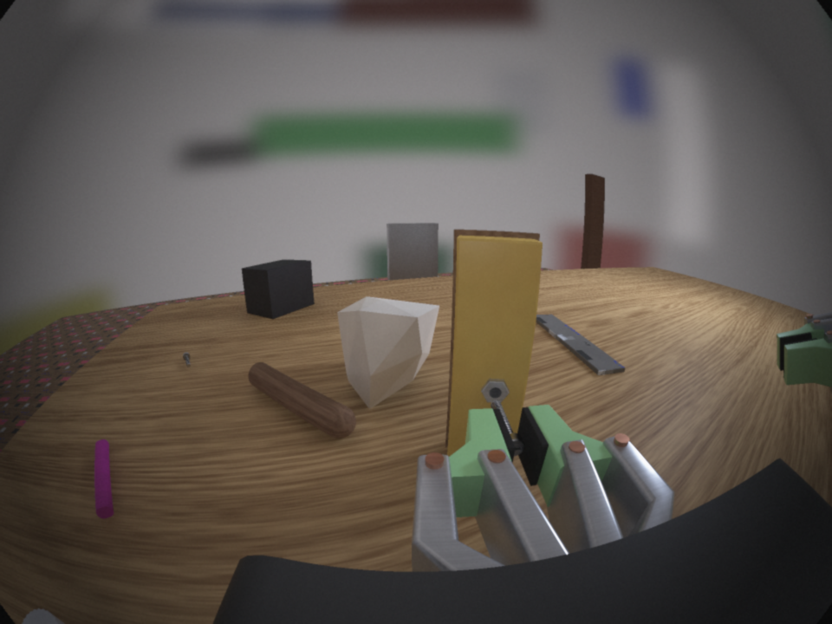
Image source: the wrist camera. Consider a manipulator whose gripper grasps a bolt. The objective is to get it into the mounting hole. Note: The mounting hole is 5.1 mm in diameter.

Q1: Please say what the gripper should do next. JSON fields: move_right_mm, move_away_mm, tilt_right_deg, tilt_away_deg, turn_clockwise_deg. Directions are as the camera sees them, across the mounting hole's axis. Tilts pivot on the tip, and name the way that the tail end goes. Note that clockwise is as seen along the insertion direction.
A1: {"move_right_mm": 0.2, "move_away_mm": -0.4, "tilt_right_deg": -11, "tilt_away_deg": -1, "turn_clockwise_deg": 0}
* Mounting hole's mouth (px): (495, 392)
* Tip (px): (495, 404)
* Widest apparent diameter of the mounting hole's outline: 13 px
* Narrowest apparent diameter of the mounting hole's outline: 11 px
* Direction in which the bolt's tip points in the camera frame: [0.00, -0.28, 0.96]
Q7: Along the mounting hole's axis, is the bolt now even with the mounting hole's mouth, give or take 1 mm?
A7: No
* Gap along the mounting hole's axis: 7.6 mm
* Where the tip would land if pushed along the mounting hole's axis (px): (494, 393)
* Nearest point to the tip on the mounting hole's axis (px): (496, 403)
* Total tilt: 11 degrees
